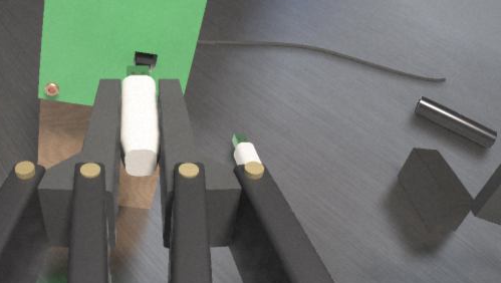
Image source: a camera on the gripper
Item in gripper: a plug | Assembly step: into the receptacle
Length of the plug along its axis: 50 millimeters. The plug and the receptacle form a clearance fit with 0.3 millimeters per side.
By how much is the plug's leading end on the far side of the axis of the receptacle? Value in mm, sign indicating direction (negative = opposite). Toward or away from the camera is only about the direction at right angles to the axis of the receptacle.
2.3
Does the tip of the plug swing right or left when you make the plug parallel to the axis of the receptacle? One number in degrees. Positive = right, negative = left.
1
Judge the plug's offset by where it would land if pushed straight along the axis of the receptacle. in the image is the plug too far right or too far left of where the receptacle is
too far left
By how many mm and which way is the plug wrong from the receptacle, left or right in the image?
2.6 mm left
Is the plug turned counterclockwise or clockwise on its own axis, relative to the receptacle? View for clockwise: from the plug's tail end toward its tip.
Counterclockwise
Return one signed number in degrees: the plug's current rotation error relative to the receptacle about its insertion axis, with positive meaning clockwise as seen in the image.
-9
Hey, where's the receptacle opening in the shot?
[144, 62]
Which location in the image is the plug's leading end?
[137, 74]
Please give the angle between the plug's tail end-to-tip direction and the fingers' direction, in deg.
1°
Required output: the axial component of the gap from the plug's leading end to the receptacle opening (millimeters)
5.1 mm
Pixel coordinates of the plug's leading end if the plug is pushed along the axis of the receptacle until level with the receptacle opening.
[137, 67]
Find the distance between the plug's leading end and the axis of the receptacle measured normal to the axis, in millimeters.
3.5 mm
